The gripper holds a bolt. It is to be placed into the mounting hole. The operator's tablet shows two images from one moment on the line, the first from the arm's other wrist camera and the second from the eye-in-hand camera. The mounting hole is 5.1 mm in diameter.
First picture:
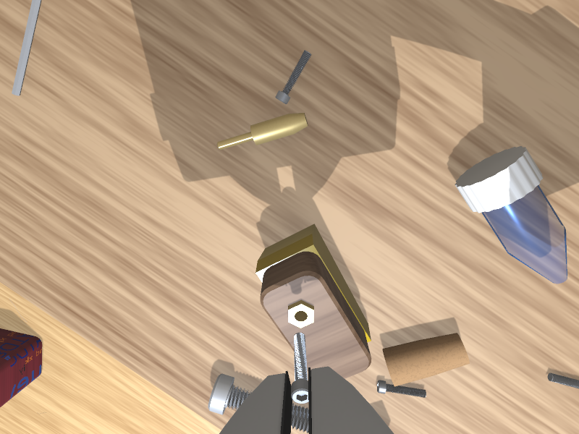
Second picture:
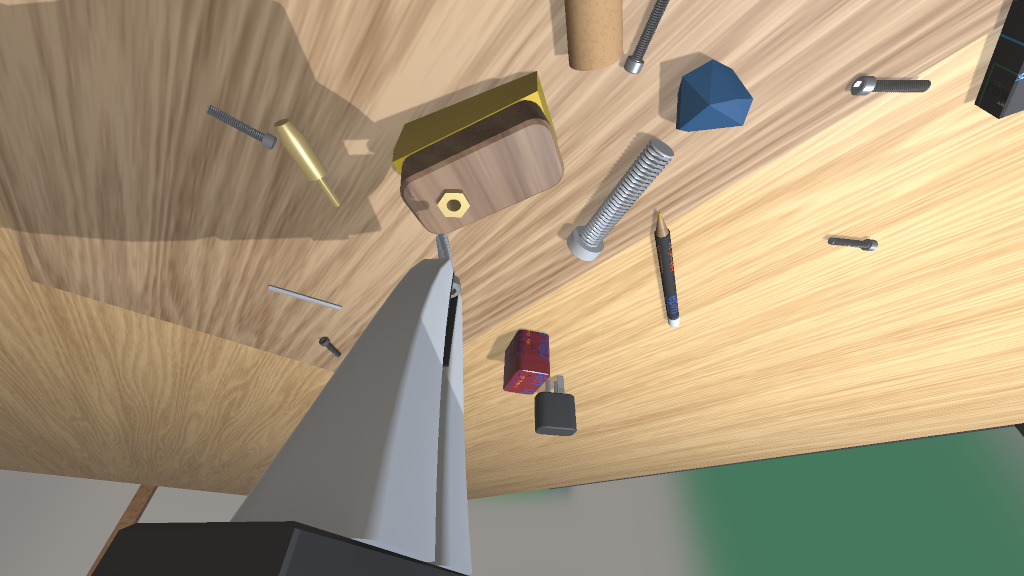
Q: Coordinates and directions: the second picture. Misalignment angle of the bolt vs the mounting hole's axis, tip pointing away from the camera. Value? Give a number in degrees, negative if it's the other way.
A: 1
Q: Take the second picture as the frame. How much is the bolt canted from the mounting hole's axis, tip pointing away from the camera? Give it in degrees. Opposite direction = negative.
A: 1
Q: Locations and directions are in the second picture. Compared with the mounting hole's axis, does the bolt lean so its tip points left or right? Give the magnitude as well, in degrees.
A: 3° left
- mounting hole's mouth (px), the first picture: (301, 316)
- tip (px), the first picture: (299, 336)
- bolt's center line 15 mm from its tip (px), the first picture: (300, 372)
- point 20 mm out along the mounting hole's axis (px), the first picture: (302, 353)
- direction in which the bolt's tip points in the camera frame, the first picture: [0.00, -0.44, 0.90]
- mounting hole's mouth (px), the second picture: (453, 205)
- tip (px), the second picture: (442, 237)
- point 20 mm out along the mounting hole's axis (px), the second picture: (457, 241)
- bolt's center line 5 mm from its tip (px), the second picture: (443, 247)
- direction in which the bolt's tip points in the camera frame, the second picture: [-0.23, -0.72, 0.66]
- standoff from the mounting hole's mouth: 17.0 mm
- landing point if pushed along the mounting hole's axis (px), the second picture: (440, 207)
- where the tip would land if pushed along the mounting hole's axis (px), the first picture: (298, 306)
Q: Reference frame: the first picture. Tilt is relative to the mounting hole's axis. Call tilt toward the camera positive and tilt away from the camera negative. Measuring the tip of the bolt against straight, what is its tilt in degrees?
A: +3°
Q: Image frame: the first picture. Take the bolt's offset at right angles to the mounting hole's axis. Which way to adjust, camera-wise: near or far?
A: Far.
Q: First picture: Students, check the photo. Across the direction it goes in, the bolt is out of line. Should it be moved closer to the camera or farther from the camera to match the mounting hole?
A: Farther
